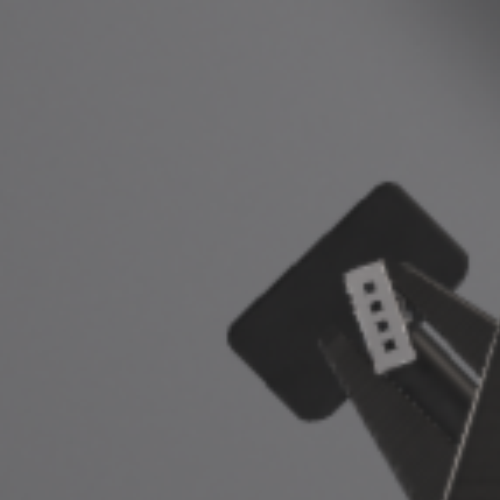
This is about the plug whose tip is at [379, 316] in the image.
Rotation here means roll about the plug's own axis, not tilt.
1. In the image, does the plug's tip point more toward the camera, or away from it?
toward
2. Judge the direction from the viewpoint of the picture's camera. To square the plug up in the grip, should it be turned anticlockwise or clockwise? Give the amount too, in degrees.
anticlockwise, 24°
